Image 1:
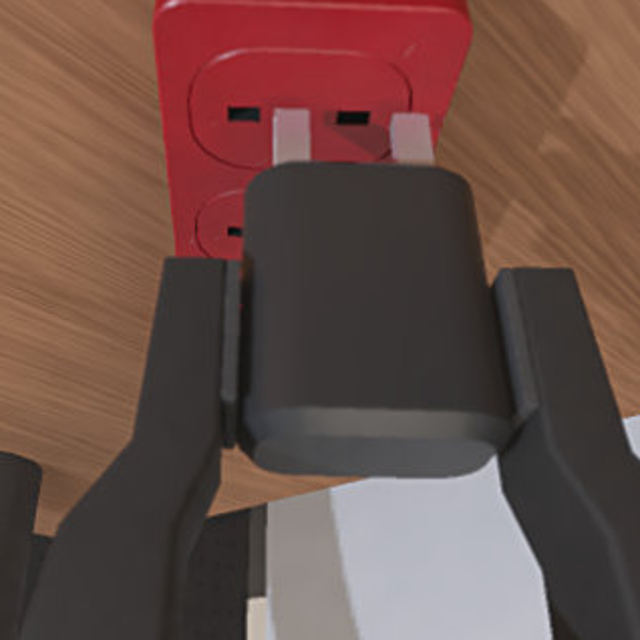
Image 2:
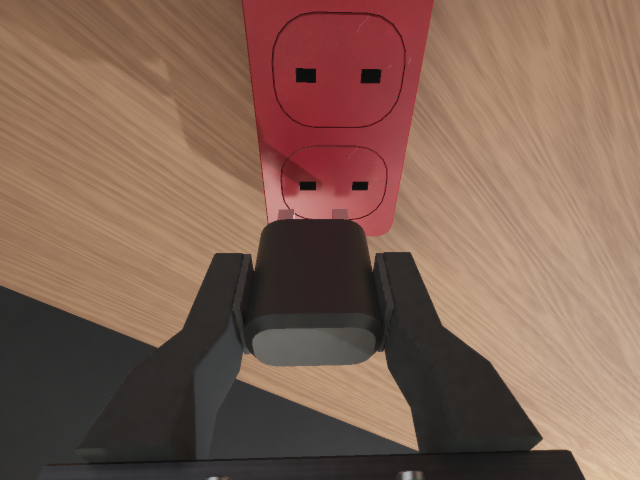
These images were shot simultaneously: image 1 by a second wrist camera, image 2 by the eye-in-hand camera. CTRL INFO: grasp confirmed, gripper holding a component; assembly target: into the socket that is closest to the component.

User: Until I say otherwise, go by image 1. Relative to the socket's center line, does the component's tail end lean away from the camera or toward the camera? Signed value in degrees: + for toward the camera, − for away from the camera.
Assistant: 0
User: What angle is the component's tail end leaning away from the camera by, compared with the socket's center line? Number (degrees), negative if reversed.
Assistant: 0
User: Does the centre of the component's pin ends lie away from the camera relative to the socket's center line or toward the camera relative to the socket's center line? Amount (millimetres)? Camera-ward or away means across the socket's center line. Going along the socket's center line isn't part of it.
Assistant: toward, 7.0 mm
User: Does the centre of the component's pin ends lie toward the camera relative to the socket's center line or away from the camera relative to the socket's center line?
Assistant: toward
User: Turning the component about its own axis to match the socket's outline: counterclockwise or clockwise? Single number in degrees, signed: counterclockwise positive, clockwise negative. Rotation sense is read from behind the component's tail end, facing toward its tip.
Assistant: 0
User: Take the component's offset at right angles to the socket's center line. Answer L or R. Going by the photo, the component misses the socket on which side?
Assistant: R
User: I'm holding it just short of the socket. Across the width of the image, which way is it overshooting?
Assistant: To the right.
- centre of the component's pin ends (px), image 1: (349, 117)
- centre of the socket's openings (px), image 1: (298, 116)
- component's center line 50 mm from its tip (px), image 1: (365, 363)
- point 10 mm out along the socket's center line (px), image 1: (299, 154)
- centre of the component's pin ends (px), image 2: (313, 212)
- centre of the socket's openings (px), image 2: (334, 186)
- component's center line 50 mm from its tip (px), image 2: (314, 306)
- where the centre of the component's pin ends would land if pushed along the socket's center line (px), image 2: (313, 202)
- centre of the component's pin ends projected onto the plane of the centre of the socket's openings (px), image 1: (347, 88)
